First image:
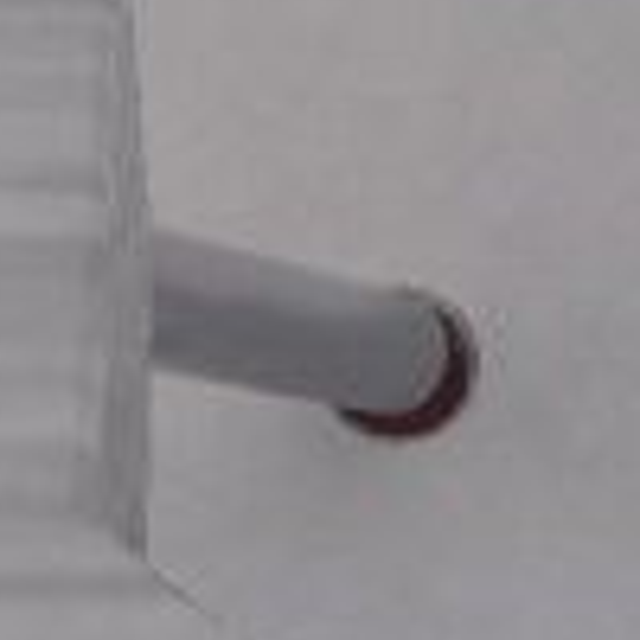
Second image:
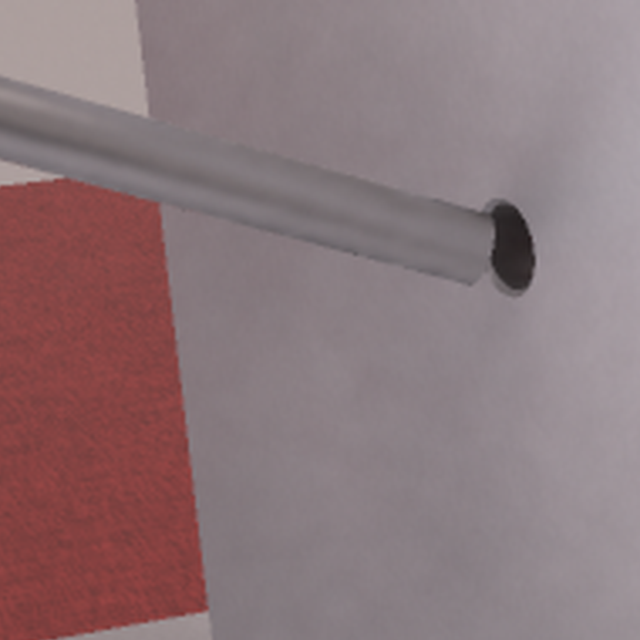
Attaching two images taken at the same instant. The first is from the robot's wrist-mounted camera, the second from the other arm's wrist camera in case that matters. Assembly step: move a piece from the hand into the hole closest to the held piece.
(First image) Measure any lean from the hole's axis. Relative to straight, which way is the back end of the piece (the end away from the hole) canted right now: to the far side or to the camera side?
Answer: Camera side
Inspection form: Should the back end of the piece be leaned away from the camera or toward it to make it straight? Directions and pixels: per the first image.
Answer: The back end should be leaned 10° away from the camera.
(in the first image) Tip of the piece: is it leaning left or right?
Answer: Right.
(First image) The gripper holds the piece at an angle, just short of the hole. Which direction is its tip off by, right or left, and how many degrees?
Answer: Right, 24 degrees
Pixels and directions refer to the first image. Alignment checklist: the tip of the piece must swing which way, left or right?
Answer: left
